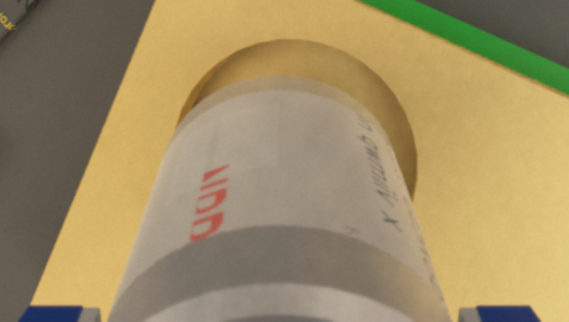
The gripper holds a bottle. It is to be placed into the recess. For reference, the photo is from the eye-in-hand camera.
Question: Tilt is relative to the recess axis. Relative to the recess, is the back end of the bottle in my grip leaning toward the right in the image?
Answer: Yes

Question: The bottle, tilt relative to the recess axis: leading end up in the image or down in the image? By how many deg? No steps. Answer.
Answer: 16° up

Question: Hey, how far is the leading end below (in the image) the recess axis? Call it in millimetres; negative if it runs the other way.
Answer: 0.3

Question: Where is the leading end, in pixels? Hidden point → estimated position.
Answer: (279,179)

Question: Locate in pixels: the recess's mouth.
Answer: (290,163)

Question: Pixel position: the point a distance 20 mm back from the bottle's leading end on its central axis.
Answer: (279,242)

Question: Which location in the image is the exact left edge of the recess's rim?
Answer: (172,158)

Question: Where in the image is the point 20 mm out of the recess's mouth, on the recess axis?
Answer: (270,188)

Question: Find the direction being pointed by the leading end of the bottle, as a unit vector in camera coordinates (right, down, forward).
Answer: [0.00, -0.34, 0.94]

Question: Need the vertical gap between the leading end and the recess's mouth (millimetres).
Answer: 12.3

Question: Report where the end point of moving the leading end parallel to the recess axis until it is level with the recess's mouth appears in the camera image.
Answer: (290,164)

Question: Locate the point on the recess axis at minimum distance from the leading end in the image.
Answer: (279,178)

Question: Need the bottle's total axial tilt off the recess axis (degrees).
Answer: 19
